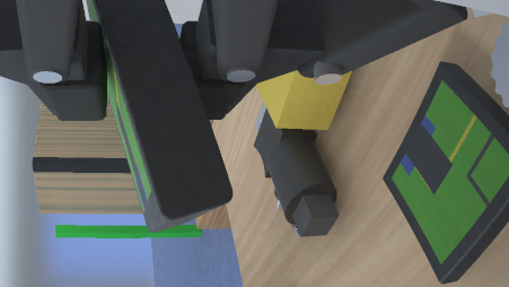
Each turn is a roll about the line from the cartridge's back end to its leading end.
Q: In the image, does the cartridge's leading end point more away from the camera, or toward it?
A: away
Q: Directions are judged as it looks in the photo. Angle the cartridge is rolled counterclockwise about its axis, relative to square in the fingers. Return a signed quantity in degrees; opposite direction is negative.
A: 16
